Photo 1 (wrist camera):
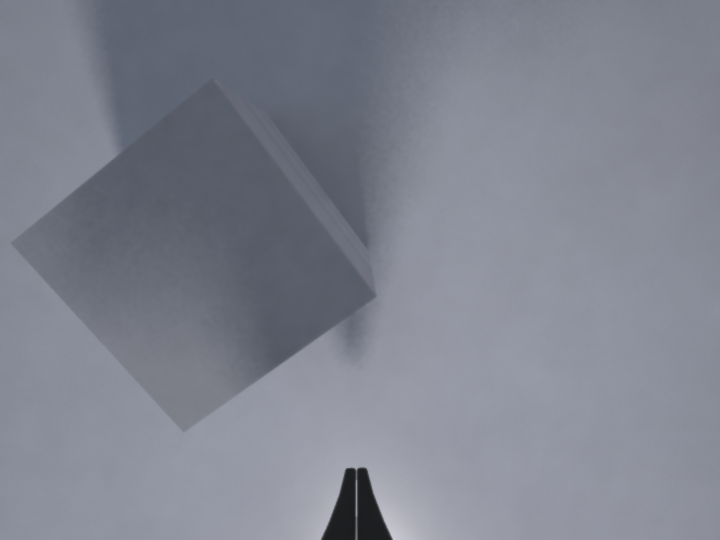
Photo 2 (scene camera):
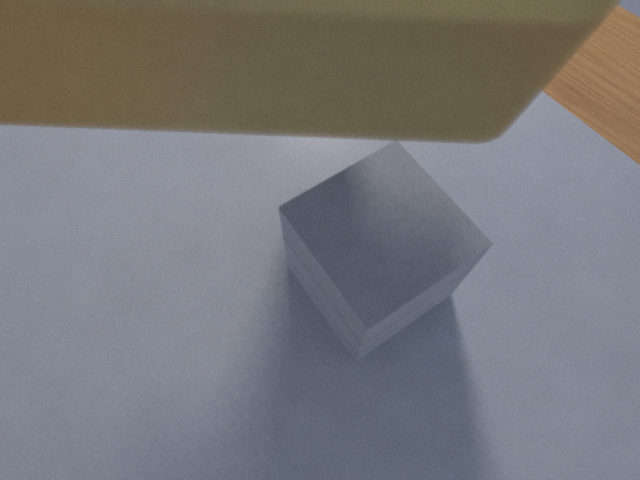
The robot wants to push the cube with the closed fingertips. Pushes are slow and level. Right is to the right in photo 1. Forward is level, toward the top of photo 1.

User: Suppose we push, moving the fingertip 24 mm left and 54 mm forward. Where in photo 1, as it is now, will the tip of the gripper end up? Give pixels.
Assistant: (262, 301)

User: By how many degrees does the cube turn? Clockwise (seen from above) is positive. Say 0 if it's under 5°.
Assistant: 0
